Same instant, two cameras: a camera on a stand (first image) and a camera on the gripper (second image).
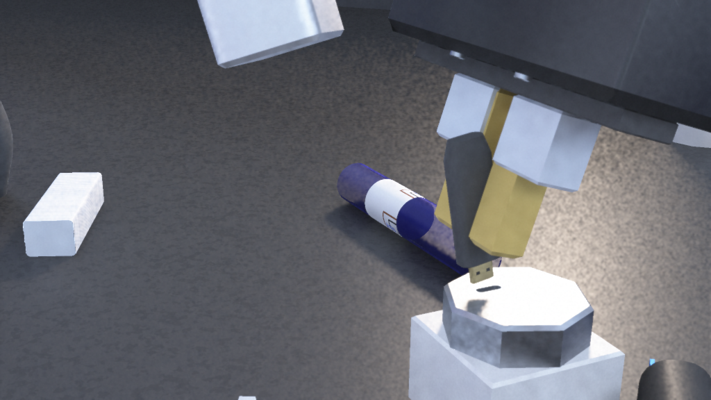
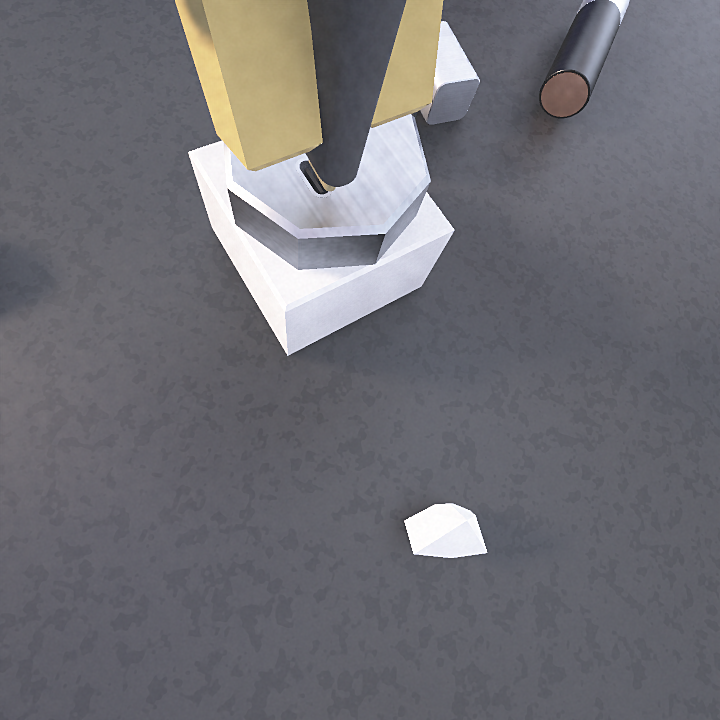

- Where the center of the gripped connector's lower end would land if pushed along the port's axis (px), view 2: (321, 187)
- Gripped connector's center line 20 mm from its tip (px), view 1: (475, 220)
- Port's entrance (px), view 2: (314, 177)
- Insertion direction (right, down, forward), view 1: [-0.01, 0.94, 0.34]
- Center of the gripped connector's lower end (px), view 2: (322, 173)
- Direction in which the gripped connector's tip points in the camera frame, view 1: [0.16, 0.92, 0.35]
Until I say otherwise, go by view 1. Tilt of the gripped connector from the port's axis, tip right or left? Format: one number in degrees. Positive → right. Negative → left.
+9.2
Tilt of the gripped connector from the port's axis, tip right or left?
Right
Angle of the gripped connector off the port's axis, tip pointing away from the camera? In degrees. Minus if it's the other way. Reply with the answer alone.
+2.4
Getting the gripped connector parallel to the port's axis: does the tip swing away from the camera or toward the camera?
Toward
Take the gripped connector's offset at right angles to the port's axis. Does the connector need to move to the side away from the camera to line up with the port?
Yes
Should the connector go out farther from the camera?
Yes
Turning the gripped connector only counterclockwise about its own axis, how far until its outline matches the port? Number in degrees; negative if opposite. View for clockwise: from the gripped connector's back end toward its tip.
0.0
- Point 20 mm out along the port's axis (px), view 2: (319, 87)
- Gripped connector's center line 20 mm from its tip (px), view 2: (333, 95)
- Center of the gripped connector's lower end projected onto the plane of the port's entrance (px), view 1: (481, 290)
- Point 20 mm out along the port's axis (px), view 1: (492, 229)
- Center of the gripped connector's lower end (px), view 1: (482, 279)
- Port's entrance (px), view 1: (488, 288)
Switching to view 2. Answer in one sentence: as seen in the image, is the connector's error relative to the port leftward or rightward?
Its error is rightward.
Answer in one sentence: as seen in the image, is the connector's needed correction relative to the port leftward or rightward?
Its needed correction is leftward.
